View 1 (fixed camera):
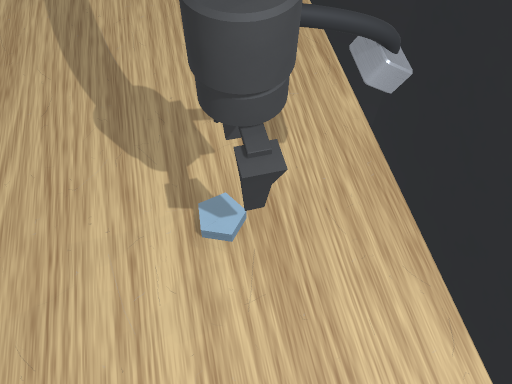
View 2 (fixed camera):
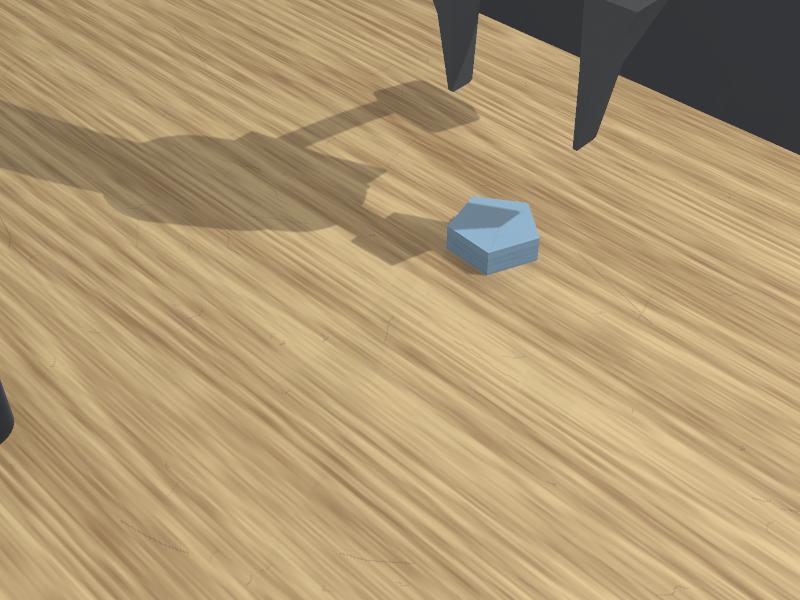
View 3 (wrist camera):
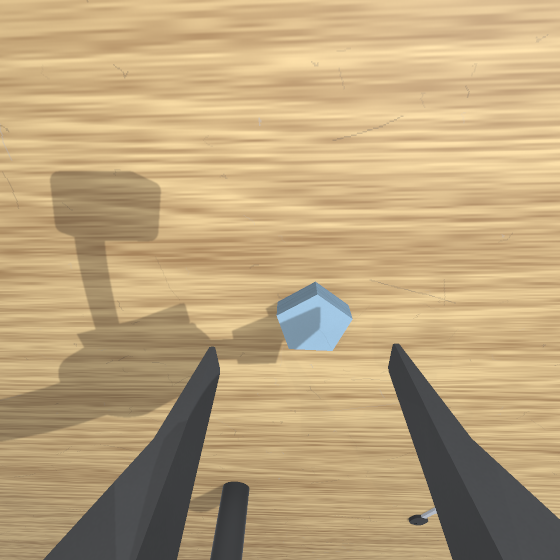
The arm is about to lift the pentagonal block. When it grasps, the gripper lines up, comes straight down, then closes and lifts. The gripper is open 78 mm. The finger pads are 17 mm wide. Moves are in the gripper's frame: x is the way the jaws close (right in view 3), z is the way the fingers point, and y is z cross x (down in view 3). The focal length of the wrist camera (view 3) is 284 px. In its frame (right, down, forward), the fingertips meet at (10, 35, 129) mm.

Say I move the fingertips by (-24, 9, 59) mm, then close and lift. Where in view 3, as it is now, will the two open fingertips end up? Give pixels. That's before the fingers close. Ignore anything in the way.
(204, 301) and (323, 298)

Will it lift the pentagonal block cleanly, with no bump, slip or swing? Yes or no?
No

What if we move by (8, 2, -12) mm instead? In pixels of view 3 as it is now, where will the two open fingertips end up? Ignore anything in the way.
(232, 383) and (418, 381)

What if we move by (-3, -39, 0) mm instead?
(193, 287) and (396, 282)

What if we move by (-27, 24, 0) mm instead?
(172, 392) and (327, 391)

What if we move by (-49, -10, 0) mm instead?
(105, 343) and (278, 340)

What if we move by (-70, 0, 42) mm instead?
(116, 307) and (245, 304)

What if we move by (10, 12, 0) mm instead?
(243, 375) and (409, 373)

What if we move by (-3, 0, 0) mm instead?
(210, 358) and (382, 355)

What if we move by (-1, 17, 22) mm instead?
(229, 350) and (370, 348)
